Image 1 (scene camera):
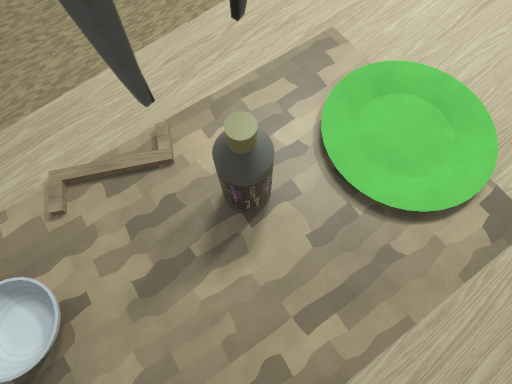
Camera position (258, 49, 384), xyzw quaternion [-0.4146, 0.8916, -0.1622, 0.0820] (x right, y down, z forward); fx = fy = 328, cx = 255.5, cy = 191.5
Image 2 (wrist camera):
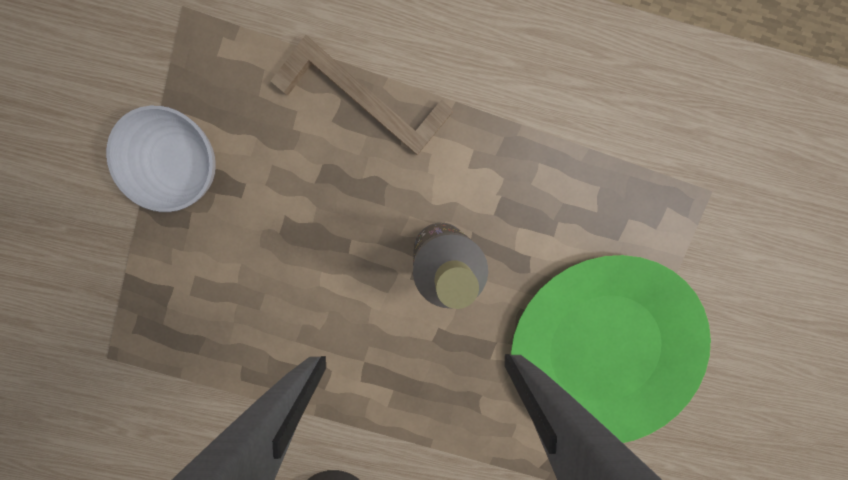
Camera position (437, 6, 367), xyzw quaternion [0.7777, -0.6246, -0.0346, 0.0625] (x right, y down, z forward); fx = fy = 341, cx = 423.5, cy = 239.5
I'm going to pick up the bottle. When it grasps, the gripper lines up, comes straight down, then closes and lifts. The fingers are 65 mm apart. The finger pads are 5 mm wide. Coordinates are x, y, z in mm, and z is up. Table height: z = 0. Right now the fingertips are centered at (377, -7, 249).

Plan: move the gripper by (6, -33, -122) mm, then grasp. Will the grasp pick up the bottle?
Yes.

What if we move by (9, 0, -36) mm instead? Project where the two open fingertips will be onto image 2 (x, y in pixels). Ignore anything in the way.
(350, 305) and (489, 304)

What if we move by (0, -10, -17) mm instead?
(360, 345) and (515, 343)
